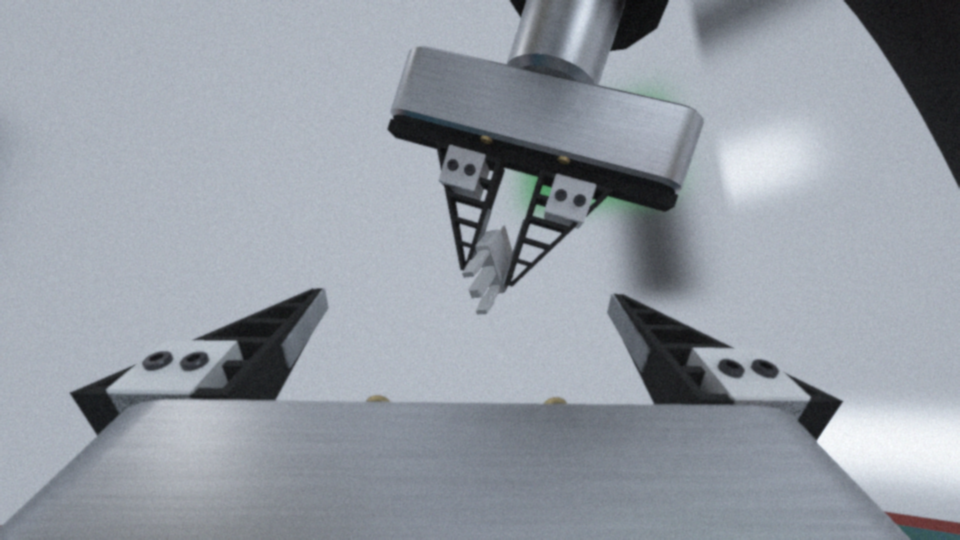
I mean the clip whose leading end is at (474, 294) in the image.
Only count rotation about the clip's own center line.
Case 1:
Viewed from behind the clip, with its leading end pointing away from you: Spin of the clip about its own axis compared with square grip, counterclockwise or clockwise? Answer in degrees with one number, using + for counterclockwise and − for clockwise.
-28.9

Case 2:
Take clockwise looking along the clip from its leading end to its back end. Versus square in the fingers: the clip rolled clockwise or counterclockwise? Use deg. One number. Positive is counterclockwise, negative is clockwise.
28.9

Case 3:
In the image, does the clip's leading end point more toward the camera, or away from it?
toward

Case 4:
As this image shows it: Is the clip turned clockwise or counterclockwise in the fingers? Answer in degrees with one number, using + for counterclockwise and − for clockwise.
28.9
